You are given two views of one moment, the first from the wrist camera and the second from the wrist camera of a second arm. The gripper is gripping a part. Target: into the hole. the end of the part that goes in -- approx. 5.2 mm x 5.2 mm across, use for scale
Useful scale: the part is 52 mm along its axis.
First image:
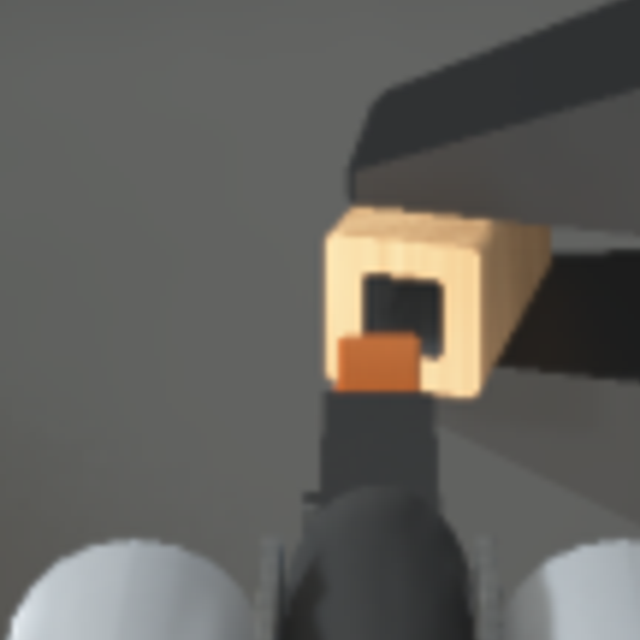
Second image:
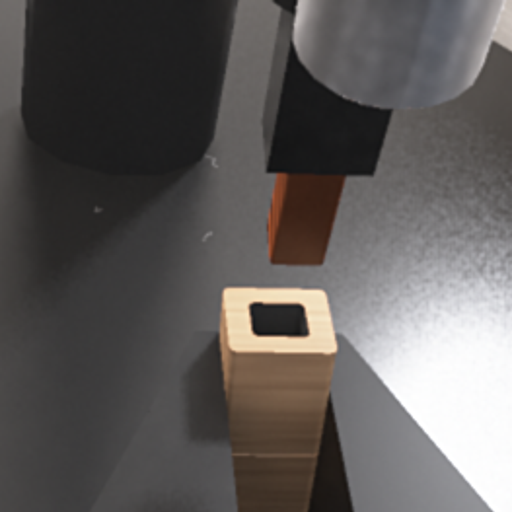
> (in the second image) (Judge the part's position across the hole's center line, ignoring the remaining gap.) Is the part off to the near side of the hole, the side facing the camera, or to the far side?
near
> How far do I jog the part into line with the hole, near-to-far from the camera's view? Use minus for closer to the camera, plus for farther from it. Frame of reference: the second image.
+1.0 mm
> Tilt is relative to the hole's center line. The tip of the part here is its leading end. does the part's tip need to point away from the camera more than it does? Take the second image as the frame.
no
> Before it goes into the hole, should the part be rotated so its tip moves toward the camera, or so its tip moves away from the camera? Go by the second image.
It should be rotated so its tip moves toward the camera.
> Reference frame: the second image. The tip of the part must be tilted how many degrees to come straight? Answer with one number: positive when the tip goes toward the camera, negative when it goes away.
+15°
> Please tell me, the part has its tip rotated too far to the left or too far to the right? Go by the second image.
Too far to the left.
